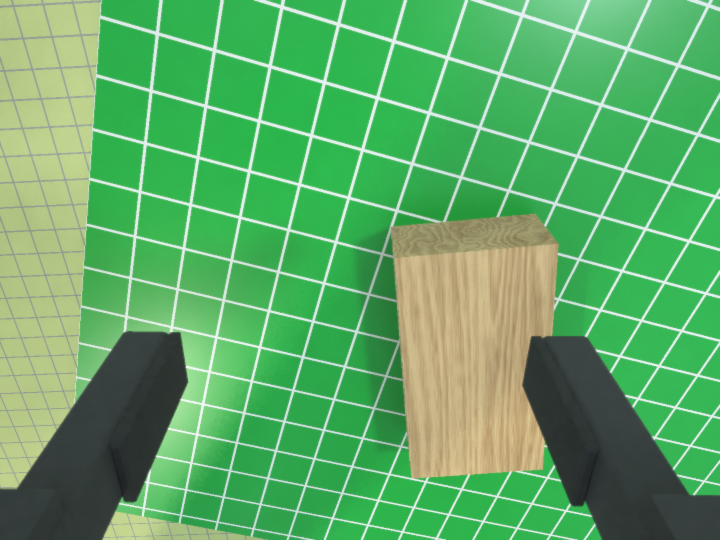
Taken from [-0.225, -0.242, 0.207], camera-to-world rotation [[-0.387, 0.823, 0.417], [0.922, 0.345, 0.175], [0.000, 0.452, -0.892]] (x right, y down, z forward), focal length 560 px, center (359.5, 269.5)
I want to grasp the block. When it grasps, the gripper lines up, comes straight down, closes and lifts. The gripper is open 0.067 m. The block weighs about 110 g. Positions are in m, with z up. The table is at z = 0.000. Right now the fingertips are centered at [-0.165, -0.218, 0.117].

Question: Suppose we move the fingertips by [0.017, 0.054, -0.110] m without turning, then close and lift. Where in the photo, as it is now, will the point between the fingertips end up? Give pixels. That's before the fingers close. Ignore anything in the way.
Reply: [465, 271]

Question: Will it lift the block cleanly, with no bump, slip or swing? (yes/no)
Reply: yes

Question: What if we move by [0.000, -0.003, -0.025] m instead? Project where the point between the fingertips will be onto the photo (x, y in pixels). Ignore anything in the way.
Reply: [344, 290]

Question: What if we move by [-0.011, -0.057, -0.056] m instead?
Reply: [172, 129]

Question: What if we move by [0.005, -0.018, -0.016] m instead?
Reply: [270, 306]

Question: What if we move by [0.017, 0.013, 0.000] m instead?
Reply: [382, 439]

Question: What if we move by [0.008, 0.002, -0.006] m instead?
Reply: [352, 372]

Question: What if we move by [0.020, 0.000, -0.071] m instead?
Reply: [333, 275]
